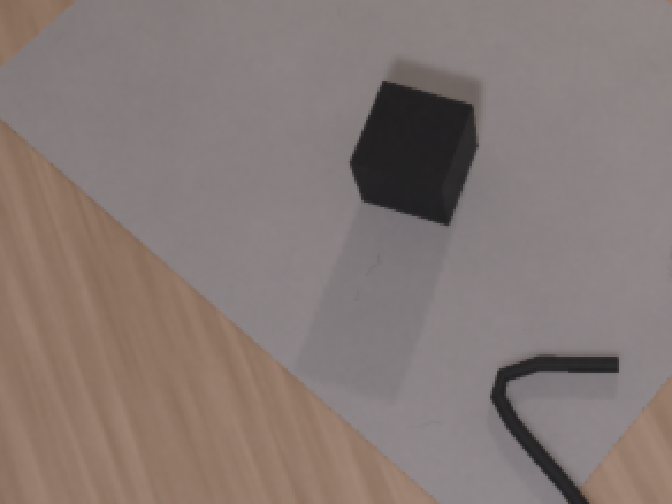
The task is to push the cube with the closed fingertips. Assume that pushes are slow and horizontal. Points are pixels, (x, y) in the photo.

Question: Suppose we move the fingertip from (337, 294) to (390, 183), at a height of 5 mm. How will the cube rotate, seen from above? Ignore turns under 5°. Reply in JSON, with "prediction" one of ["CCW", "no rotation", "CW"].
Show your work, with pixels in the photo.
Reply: In the photo, it goes mostly up.
The center of mass is at (416, 154). Projected to the push's height, it's at (419, 167).
The push's line passes left of the center of mass.
Pushing up, left of the center of mass, turns it clockwise.
Answer: {"prediction": "CW"}
